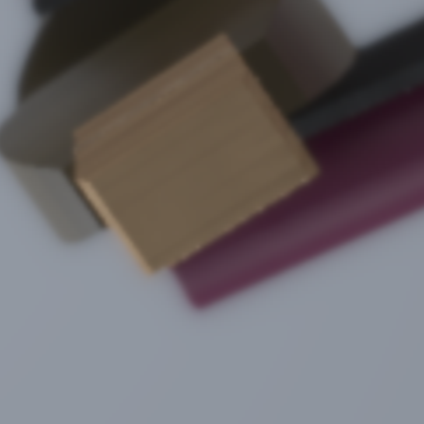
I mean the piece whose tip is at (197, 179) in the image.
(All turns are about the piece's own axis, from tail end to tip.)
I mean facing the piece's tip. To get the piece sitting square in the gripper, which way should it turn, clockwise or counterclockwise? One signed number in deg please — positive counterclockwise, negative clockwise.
-7

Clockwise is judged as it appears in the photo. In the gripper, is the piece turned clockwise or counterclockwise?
counterclockwise

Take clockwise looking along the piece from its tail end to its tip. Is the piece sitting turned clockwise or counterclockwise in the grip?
clockwise
